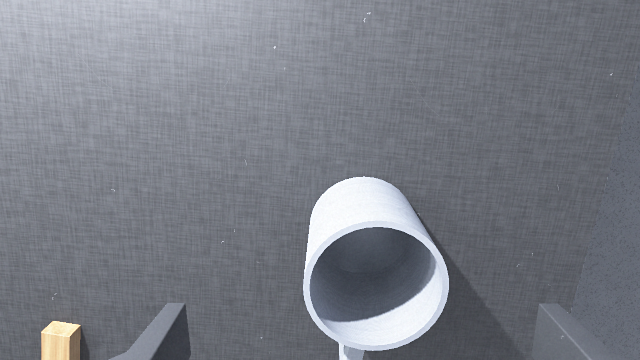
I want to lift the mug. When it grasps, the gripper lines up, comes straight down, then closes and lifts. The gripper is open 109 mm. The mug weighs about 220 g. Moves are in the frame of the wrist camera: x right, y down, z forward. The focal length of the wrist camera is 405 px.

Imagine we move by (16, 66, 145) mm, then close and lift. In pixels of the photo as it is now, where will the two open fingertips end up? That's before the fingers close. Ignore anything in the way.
(282, 348) and (445, 349)

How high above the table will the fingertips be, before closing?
52 mm

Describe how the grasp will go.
It's held firmly, and lifts cleanly.

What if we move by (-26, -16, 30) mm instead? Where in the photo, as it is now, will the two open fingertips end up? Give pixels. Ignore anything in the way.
(145, 260) and (425, 260)

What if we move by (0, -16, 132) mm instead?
(254, 229) and (425, 228)

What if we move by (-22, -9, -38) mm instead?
(34, 353) and (528, 354)

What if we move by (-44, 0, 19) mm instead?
(85, 310) and (385, 311)
